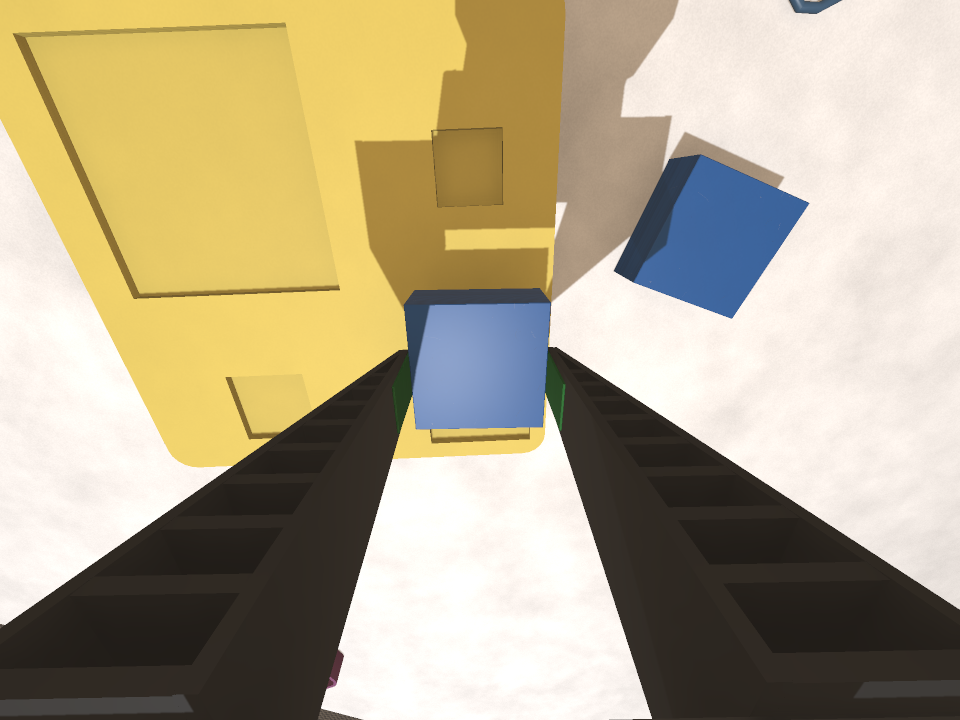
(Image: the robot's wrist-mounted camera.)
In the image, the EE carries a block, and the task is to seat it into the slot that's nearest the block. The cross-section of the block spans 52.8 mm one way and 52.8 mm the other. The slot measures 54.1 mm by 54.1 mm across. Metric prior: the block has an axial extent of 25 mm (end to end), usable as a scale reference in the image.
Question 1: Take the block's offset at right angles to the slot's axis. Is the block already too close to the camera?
Yes
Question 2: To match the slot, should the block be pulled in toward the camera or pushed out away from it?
Pushed out
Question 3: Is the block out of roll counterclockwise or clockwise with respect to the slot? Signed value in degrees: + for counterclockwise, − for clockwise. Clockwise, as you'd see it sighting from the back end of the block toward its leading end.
-1
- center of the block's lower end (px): (478, 347)
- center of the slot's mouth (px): (478, 399)
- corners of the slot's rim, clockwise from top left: (421, 353), (532, 349), (529, 439), (431, 443)
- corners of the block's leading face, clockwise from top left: (414, 289), (539, 287), (534, 398), (423, 399)
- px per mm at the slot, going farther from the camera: 1.7
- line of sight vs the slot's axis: 31 deg
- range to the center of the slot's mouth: 18.9 cm
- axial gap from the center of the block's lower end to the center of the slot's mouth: 11.3 mm
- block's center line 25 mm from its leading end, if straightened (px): (479, 372)
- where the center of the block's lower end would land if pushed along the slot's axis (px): (477, 338)
